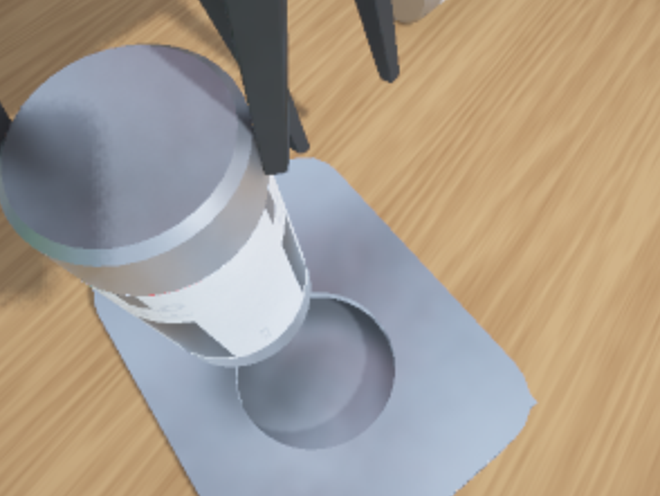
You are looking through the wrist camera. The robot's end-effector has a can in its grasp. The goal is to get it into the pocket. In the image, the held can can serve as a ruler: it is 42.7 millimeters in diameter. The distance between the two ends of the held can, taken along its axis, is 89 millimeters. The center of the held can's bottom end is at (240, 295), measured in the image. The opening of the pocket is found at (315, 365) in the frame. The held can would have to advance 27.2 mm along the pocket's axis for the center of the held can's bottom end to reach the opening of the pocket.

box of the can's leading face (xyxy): [176, 234, 304, 360]
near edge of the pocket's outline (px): (340, 444)
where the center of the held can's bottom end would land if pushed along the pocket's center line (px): (253, 329)
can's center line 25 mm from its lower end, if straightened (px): (224, 254)
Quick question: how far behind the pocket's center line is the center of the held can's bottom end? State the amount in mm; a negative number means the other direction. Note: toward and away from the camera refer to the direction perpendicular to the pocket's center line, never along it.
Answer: 18
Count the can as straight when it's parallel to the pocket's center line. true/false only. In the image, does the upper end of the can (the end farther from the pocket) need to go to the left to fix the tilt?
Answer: false
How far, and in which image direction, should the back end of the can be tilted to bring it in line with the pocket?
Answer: 5° to the right
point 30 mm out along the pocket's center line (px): (309, 330)
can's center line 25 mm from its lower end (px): (218, 267)
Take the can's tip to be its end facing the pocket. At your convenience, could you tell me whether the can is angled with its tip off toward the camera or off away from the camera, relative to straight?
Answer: Away
